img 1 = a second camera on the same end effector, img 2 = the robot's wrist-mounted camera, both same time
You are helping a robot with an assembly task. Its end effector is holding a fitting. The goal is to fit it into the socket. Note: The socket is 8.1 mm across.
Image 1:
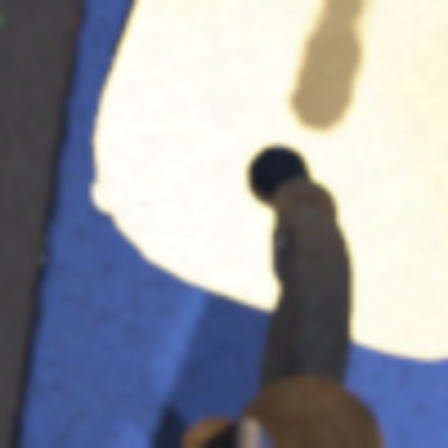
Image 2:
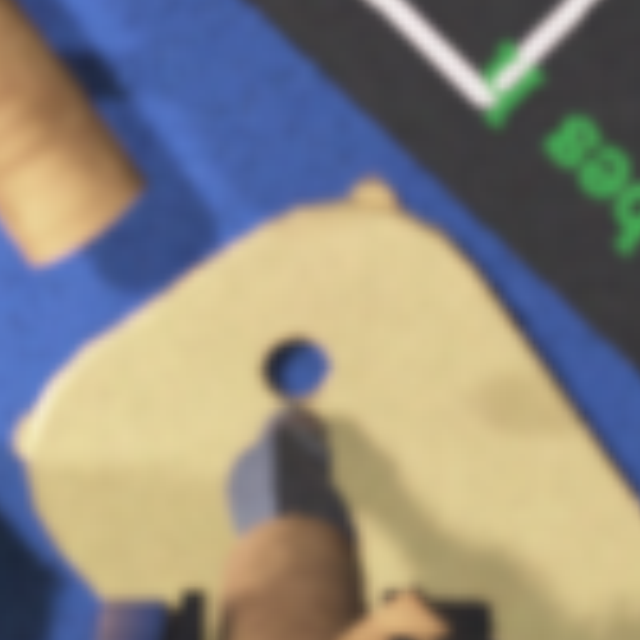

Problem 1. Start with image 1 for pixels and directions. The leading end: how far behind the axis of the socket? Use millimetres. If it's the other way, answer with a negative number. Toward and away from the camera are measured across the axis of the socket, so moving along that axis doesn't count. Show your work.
Image 1: leading end at (305, 209), socket at (278, 176)
Image 2: leading end at (295, 436), socket at (296, 371)
Let g be the gap along the axis, d the offset away from image 1's camera, and s the offset to the right in image 1
s ≈ 3.1 mm
In image 1 it looks 3.1 mm out along the axis: 0.48 g + 0.87 d - 0.01 s = 3.1
In image 2 it looks 6.9 mm out along the axis: 0.34 g - 0.54 d + 0.77 s = 6.9
Solving: g = 10.1 mm, d = -2.0 mm
=> -2.0
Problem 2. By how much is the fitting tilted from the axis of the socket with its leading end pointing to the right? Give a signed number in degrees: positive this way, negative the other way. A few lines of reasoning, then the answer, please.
Leading end at (305, 209)
30 mm back along its center line: (306, 405)
If it were straight, that would be at (306, 405)
The difference has a component of 0.0 px to the left
At about 11.3 px/mm, that's 0.0 / 11.3 = 0.0 mm
Its rear end leans asin(0.0 / 30) = 0° that way
=> 0
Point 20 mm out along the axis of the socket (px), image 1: (275, 284)
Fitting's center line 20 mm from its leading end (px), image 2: (294, 512)
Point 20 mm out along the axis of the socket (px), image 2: (296, 439)
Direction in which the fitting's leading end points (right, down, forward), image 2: [0.00, -0.47, 0.89]
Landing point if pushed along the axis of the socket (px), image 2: (295, 402)
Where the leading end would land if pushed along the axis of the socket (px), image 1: (304, 159)
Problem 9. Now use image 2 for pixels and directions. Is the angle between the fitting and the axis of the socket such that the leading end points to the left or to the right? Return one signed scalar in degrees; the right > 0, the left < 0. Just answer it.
0
